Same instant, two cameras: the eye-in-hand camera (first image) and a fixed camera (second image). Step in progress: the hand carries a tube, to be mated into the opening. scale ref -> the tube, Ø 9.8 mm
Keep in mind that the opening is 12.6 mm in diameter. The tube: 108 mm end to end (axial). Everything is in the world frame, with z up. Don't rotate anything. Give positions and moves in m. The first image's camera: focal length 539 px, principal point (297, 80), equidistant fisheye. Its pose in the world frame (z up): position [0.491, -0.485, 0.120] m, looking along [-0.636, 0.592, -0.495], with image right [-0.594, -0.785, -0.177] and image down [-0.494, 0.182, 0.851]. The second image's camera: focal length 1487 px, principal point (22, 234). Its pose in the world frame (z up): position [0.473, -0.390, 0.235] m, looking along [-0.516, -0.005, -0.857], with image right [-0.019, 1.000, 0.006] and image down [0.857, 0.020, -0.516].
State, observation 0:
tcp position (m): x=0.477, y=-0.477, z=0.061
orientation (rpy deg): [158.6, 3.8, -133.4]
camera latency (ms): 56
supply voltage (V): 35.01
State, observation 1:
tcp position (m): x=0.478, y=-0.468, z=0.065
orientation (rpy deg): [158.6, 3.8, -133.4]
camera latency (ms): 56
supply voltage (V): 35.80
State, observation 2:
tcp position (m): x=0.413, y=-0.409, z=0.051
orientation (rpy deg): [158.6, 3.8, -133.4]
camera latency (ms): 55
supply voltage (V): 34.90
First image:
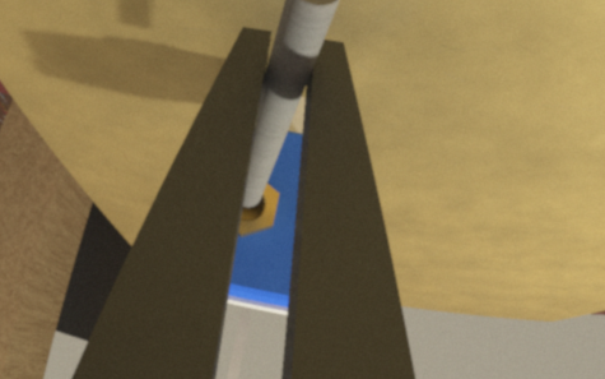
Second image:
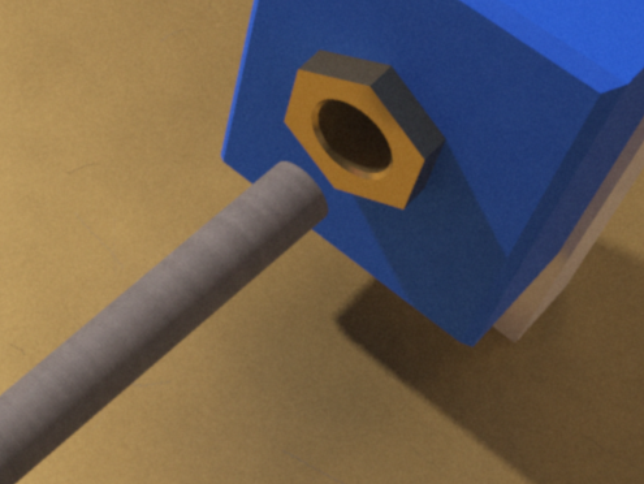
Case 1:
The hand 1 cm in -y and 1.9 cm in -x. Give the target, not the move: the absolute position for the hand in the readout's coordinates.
x=0.394, y=-0.419, z=0.051
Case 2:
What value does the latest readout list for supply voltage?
34.90 V
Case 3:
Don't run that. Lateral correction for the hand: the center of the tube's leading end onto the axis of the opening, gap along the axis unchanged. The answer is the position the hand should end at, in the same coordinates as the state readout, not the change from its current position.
x=0.413, y=-0.409, z=0.051
